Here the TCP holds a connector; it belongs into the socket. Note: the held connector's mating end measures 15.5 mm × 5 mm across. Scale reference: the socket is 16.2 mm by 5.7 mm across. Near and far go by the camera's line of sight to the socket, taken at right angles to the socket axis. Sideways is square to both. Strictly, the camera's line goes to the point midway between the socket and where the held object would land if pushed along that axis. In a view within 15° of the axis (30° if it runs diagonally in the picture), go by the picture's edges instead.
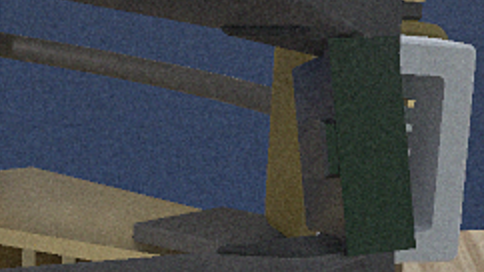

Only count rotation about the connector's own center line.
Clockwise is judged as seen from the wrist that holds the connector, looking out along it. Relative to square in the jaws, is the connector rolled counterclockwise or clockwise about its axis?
Counterclockwise
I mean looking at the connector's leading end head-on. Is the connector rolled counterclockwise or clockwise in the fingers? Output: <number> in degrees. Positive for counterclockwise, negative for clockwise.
-7
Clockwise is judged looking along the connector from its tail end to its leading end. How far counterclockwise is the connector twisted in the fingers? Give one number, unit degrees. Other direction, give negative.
7
